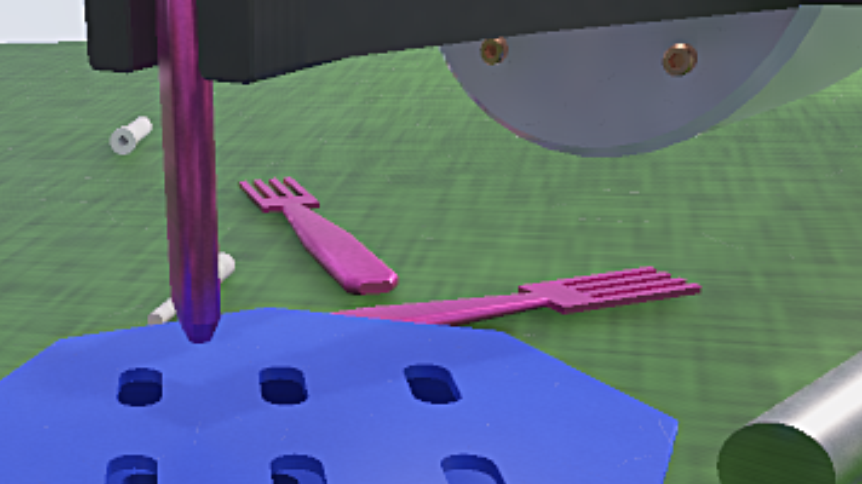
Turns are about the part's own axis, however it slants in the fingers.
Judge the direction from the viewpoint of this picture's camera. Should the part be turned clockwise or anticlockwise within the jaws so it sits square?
Anticlockwise
